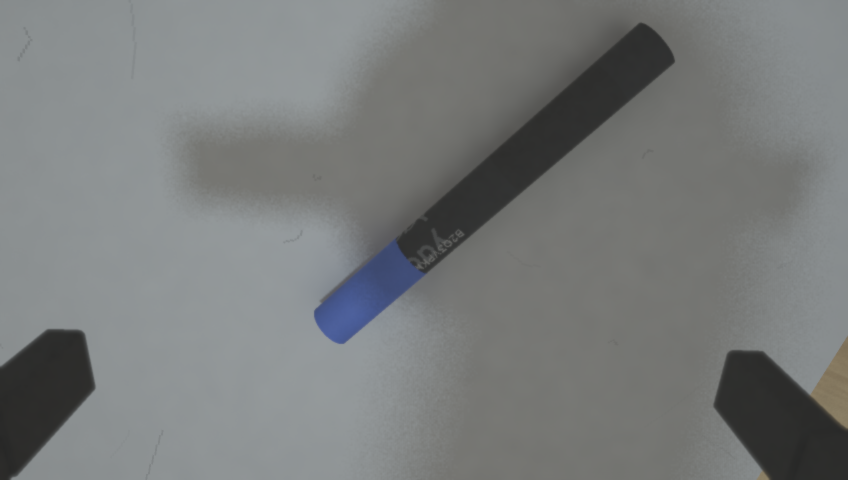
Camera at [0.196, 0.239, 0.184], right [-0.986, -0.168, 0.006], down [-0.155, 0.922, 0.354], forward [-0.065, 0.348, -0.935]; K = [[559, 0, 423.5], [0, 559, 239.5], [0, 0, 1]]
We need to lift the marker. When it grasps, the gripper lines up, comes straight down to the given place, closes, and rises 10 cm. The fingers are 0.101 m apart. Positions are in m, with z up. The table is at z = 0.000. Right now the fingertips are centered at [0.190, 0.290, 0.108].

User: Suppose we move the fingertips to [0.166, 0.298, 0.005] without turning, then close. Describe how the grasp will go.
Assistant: It's held firmly, and lifts cleanly.
